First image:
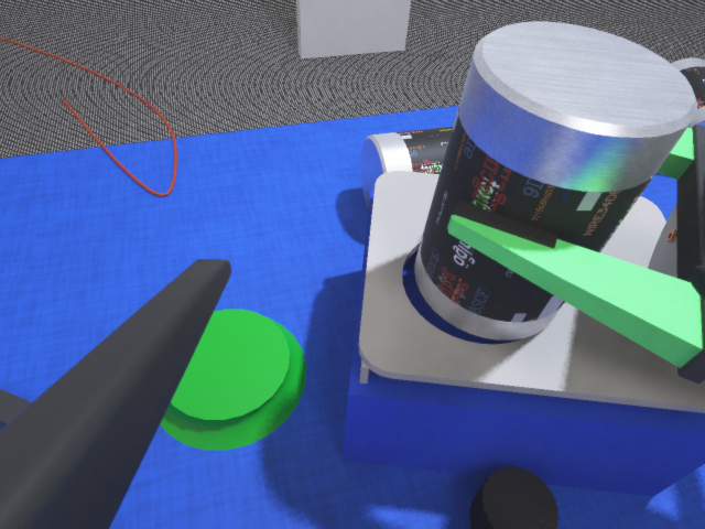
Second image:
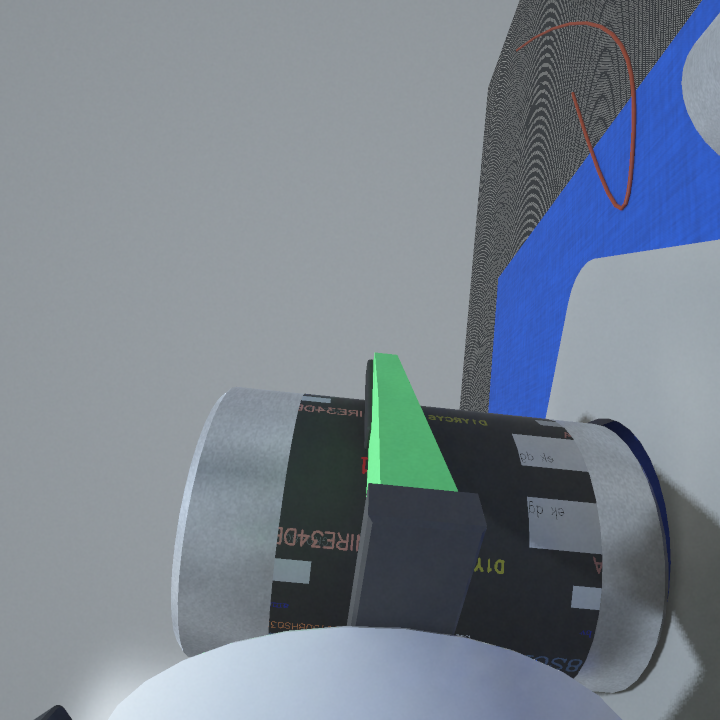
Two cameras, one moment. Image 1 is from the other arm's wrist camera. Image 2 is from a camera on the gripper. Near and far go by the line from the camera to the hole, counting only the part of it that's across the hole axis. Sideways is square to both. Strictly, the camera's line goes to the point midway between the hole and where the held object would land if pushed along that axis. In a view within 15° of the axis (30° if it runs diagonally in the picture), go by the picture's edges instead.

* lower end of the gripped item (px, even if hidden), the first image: (485, 280)
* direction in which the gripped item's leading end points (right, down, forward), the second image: [0.99, 0.11, 0.04]
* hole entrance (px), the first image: (475, 281)
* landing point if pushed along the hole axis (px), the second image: (599, 548)
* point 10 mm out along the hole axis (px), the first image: (481, 266)
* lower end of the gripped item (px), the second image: (593, 547)
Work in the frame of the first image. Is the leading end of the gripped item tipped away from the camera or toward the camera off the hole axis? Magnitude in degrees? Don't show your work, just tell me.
away, 1°
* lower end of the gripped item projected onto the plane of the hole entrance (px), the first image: (484, 283)
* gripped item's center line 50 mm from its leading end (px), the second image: (401, 529)
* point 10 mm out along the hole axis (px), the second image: (555, 535)
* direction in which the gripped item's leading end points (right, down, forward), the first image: [-0.09, 0.65, 0.75]
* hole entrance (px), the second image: (593, 540)
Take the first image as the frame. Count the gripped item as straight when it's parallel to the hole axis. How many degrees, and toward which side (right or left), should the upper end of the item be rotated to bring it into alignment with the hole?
3° to the left
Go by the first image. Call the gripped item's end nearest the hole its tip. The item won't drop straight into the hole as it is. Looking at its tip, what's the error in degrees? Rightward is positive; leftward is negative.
-3°
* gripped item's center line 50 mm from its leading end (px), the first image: (525, 193)
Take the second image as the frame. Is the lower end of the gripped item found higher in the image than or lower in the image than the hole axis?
lower
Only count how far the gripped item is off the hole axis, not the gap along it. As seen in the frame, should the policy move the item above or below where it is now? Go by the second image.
Above
